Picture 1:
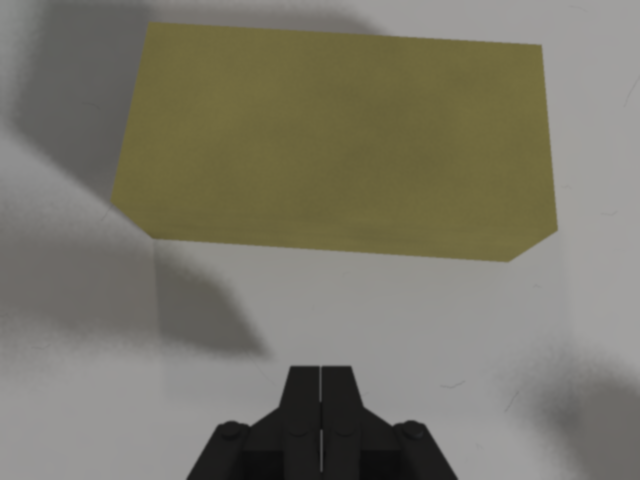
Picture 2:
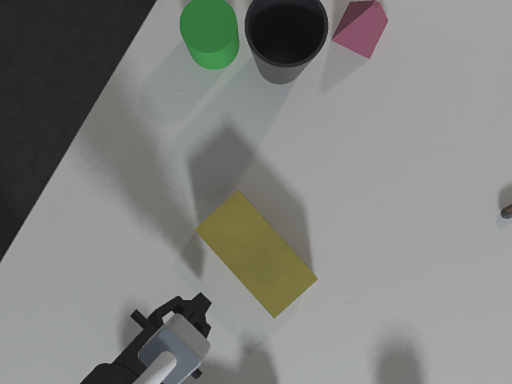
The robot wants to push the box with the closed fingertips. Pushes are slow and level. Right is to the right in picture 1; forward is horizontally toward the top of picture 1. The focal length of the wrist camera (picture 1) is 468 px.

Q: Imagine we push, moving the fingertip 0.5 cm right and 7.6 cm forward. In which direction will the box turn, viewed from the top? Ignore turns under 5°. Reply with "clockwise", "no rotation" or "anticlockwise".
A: no rotation

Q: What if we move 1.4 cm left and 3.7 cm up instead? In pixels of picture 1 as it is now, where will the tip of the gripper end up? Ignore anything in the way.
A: (256, 393)
